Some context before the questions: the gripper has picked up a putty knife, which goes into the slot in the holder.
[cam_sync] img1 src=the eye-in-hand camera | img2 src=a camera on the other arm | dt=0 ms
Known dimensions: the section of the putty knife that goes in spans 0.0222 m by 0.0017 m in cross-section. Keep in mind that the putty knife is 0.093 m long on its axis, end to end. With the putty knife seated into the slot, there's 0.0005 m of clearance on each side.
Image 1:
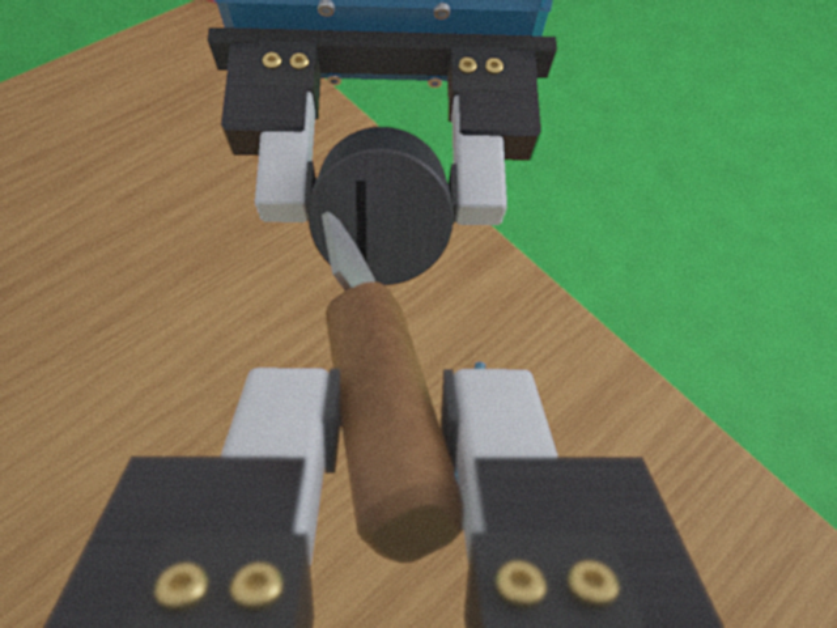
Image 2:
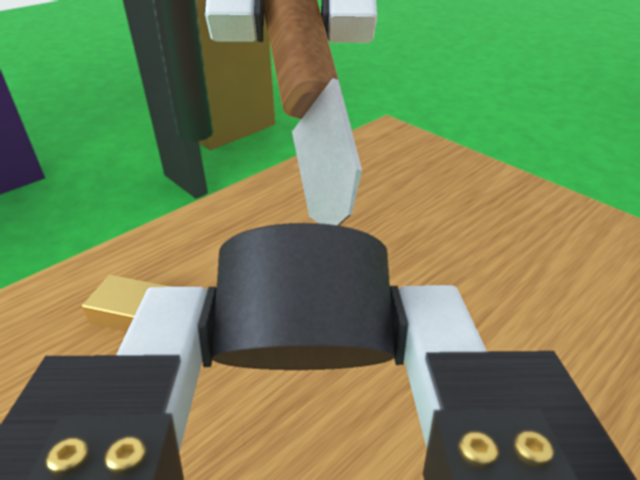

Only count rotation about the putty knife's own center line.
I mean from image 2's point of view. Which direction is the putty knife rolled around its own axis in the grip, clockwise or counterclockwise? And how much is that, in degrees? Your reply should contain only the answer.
29.1° clockwise

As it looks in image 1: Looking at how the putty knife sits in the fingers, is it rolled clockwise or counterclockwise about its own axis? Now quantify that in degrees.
29.1° counterclockwise

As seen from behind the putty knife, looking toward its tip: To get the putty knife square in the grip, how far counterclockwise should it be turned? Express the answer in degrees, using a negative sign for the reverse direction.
-29.1

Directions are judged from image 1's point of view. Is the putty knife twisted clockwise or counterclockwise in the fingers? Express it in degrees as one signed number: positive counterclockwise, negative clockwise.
29.1
